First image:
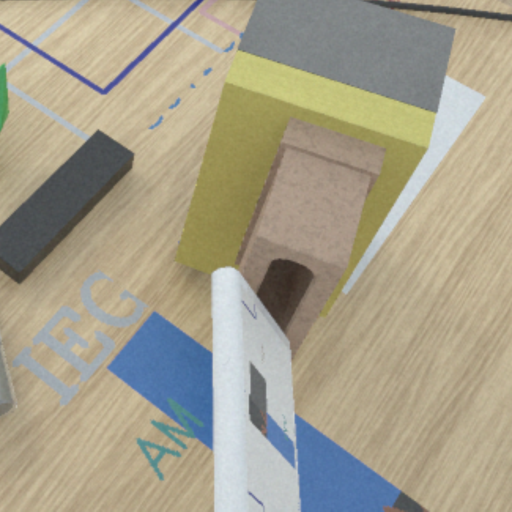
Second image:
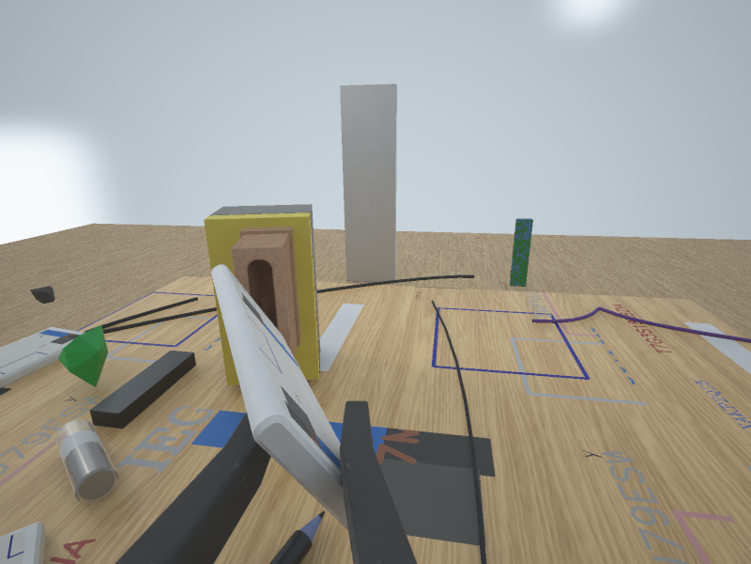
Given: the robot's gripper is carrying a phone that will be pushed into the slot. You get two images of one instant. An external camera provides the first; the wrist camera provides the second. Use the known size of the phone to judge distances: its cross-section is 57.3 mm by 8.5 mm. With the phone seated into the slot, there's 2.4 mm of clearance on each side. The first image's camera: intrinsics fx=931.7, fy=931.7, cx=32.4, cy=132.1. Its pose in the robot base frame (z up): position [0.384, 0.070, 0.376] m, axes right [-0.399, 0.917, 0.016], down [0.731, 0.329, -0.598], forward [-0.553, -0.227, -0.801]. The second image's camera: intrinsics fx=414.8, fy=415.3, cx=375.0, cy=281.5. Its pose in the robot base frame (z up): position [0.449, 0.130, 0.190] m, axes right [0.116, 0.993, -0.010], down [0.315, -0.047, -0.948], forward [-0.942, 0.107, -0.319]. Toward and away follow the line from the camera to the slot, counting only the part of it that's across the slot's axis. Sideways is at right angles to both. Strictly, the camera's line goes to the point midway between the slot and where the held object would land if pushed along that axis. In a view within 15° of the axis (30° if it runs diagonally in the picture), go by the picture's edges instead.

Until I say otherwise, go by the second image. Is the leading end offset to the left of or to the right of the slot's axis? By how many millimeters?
Left, 9 mm

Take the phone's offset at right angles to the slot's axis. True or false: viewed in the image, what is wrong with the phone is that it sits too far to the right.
False

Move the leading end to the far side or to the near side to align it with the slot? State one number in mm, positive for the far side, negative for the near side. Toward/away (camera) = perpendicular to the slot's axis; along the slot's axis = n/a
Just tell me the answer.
3

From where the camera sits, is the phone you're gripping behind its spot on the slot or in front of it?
In front

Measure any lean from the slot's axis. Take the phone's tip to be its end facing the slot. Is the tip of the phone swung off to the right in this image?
No.

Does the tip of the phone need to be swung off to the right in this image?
Yes.

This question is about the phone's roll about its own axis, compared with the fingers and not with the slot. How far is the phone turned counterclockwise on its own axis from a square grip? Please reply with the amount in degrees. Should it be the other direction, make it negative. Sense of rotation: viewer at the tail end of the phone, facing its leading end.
29

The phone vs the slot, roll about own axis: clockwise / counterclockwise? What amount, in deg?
Counterclockwise, 29 deg
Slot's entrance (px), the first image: (272, 309)
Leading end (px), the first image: (252, 307)
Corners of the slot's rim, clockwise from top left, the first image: (273, 255), (317, 271), (271, 356), (235, 341)
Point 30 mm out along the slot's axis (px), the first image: (247, 391)
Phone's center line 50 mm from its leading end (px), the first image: (259, 466)
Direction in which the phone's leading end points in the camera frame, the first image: [0.10, -0.80, 0.59]
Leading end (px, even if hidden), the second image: (249, 306)
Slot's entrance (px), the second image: (263, 313)
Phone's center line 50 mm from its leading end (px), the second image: (266, 346)
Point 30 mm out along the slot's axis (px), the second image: (255, 337)
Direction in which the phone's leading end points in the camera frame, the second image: [-0.41, -0.30, 0.86]
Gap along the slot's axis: 5 mm
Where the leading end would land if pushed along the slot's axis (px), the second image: (250, 303)
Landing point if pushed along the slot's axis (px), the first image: (257, 293)

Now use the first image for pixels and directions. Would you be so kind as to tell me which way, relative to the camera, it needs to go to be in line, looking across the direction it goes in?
Away from the camera

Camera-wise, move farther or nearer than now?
Farther
